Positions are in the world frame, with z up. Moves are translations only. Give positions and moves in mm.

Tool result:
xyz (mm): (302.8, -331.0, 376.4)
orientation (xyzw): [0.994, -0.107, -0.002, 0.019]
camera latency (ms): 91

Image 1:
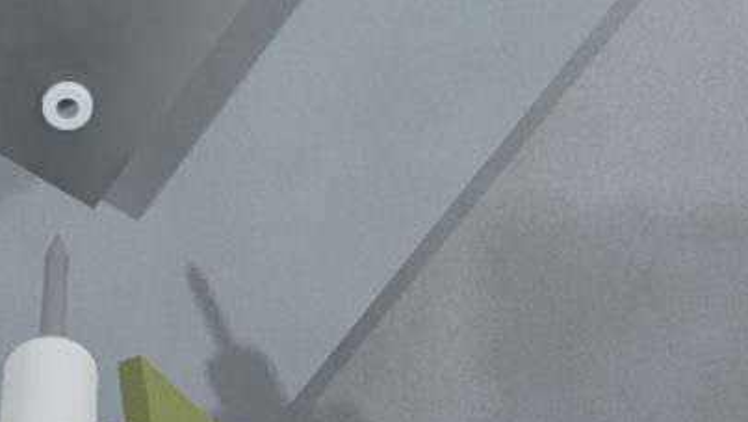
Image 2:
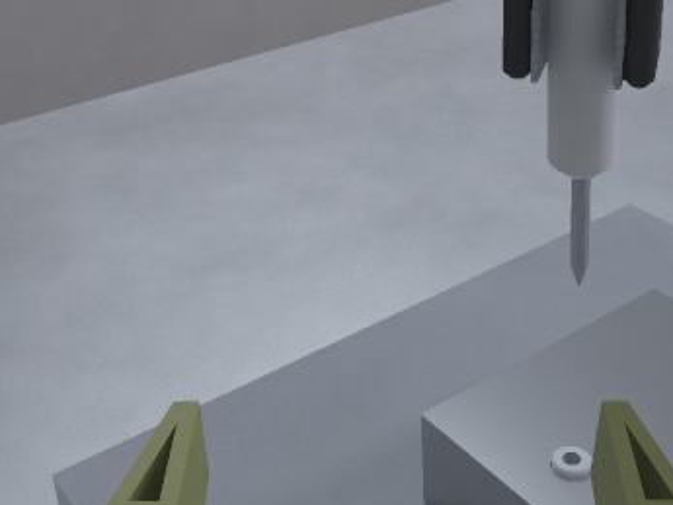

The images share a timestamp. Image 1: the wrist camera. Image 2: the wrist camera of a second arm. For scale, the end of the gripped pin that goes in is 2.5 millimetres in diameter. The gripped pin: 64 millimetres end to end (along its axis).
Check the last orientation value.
[0.994, -0.107, -0.002, 0.019]
